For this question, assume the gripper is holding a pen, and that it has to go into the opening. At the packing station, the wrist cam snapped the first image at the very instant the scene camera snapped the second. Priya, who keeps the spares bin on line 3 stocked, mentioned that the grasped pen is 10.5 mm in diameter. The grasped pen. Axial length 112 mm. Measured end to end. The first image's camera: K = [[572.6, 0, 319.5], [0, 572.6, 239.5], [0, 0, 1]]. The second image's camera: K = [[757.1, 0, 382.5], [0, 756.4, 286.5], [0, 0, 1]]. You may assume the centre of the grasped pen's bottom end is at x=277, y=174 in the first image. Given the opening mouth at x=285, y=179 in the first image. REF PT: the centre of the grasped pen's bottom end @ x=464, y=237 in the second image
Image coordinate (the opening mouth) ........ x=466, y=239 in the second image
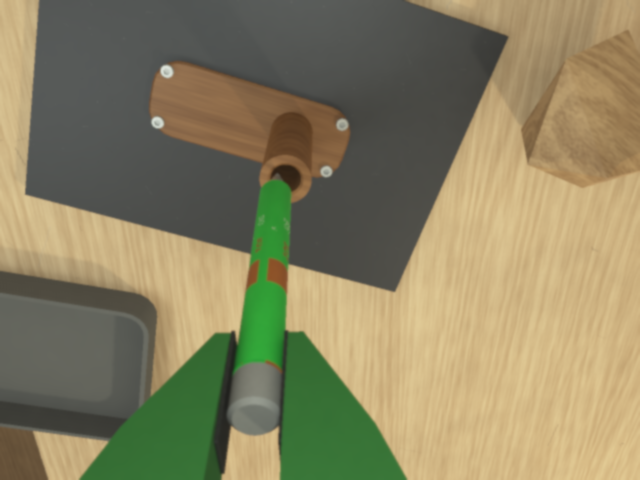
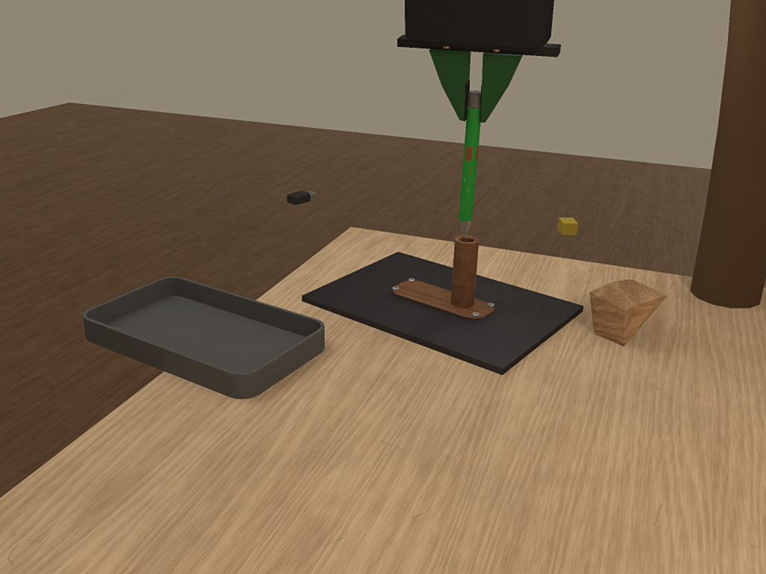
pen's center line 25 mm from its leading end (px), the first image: x=274, y=207
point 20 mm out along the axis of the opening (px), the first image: x=282, y=202
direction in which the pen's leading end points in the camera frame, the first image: [-0.02, -0.51, 0.86]
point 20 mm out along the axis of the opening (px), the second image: x=468, y=214
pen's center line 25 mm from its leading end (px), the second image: x=466, y=207
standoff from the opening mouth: 0 mm
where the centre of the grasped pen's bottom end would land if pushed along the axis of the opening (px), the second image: x=464, y=238
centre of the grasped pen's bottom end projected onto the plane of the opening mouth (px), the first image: x=277, y=174
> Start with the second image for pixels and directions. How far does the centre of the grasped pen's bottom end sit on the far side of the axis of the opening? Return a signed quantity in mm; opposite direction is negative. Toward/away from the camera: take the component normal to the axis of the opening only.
3
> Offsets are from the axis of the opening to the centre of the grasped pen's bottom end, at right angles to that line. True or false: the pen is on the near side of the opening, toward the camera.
False
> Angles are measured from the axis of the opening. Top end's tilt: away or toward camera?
toward
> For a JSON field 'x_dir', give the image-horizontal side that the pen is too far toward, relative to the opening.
left
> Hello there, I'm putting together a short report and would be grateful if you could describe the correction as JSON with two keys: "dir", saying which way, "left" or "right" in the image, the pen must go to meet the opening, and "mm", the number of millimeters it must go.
{"dir": "right", "mm": 2}
